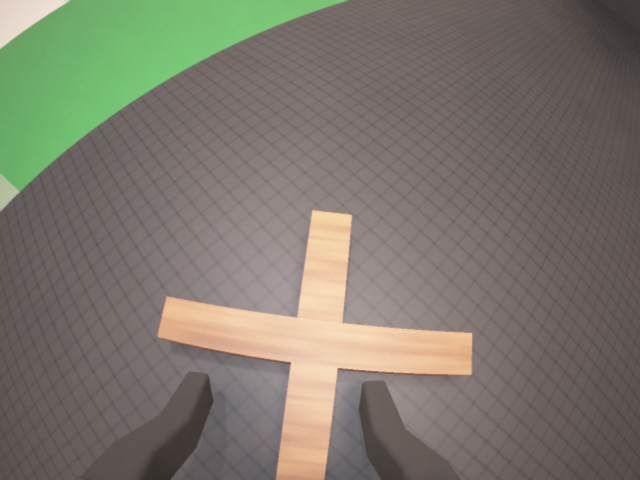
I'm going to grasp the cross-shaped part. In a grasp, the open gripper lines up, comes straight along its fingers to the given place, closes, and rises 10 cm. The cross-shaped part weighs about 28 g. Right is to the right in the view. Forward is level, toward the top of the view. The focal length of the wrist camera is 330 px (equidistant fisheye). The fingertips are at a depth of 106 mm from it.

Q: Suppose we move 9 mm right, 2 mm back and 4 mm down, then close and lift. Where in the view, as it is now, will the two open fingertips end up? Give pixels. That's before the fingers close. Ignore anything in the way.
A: (236, 397) and (382, 401)

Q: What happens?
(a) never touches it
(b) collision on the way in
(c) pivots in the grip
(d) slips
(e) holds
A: e

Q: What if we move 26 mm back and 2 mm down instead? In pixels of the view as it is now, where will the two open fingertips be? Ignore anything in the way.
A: (210, 456) and (360, 463)

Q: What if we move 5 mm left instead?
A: (199, 388) and (347, 397)

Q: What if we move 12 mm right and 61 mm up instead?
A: (181, 395) and (473, 398)
